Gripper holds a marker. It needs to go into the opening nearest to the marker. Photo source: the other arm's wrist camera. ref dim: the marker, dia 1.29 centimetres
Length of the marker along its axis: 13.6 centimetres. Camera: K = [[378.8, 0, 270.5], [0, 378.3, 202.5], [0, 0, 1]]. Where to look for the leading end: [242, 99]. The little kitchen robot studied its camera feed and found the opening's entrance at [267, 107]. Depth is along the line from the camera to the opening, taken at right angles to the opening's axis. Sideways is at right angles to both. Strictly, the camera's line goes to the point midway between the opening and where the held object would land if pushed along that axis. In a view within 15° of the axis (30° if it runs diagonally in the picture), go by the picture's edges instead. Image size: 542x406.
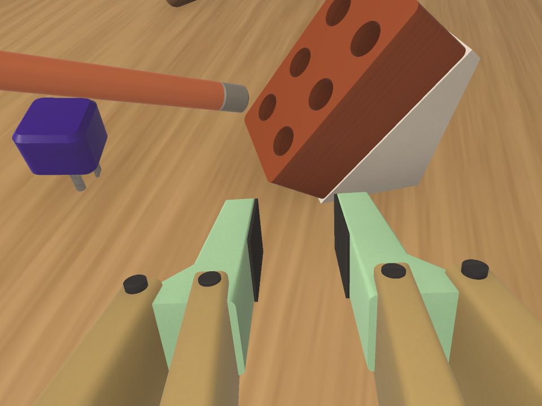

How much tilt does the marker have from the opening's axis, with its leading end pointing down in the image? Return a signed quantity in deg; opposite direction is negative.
-15
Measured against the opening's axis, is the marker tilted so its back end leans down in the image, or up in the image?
down
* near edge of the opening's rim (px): [274, 110]
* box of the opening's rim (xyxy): [258, 93, 276, 120]
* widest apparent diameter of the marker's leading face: 23 px
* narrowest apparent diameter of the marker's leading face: 12 px
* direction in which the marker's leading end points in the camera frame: [0.81, -0.06, 0.58]
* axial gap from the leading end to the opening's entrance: 16 mm
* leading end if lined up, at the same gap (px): [241, 95]
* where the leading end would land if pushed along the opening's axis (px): [268, 111]
